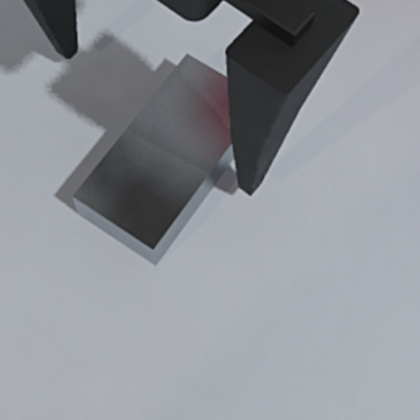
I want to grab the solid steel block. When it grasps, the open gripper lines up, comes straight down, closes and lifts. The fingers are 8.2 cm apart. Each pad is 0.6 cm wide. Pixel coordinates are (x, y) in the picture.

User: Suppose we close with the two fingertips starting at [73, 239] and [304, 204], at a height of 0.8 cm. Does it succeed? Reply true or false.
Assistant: false
